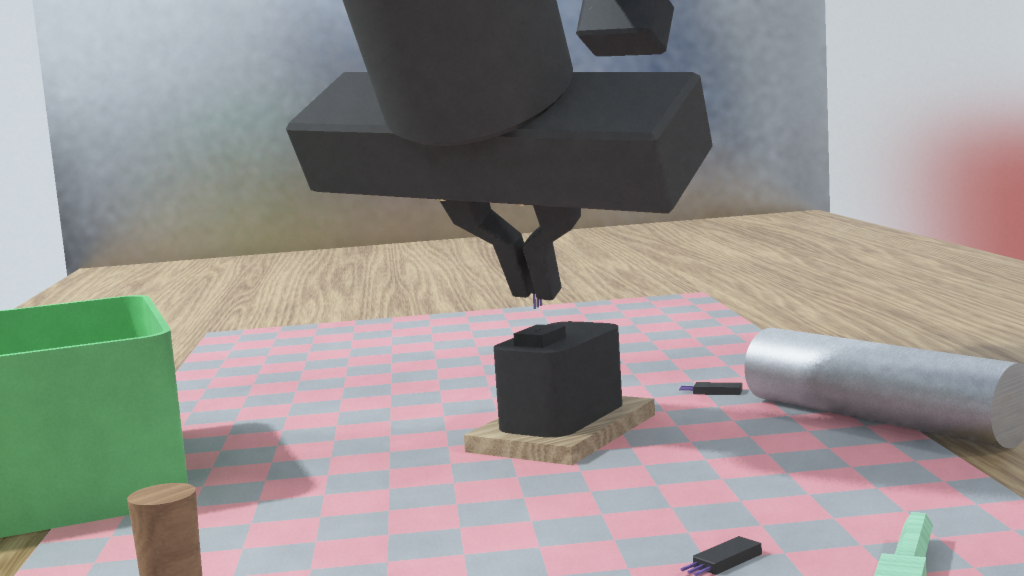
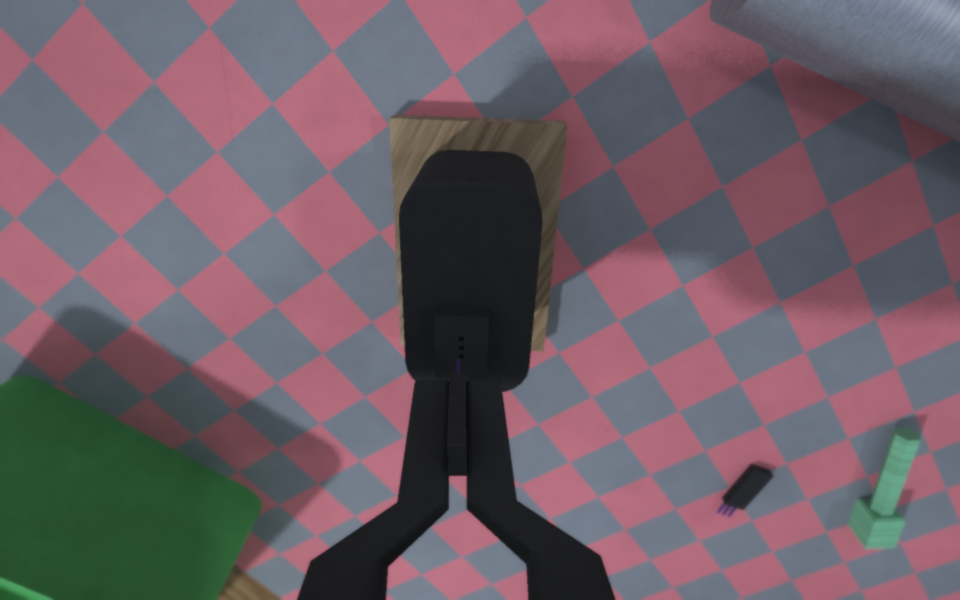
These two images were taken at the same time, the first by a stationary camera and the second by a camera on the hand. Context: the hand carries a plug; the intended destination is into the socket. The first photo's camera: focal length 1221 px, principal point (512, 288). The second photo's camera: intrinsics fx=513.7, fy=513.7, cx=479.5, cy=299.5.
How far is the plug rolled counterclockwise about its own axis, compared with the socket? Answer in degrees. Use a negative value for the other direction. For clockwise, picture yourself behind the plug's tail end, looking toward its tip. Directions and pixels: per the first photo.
1
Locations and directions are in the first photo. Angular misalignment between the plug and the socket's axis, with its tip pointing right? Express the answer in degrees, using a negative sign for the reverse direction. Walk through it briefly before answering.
Tip at (537, 307)
10 mm back along its center line: (537, 282)
If it were straight, that would be at (536, 282)
The difference has a component of 0.7 px right
At about 2.55 px/mm, that's 0.7 / 2.55 = 0.3 mm
Its tail end leans asin(0.3 / 10) = 2° that way, so its tip points left
Final answer: -2
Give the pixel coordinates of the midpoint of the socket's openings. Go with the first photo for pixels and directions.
(539, 329)
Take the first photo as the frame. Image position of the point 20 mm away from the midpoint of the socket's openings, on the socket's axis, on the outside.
(536, 279)
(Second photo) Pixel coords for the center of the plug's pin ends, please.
(458, 369)
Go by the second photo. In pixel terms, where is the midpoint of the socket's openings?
(461, 348)
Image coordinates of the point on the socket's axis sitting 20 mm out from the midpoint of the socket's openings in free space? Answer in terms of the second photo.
(454, 399)
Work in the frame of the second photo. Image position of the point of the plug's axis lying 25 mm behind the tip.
(457, 451)
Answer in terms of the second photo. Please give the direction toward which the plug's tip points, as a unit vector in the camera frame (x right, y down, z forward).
[-0.03, -0.51, 0.86]
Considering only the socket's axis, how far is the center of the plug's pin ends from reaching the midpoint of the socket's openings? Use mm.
9.0 mm
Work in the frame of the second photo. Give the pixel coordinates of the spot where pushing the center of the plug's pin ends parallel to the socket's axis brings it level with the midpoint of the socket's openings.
(461, 348)
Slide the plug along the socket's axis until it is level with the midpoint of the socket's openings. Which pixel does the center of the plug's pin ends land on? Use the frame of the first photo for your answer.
(539, 329)
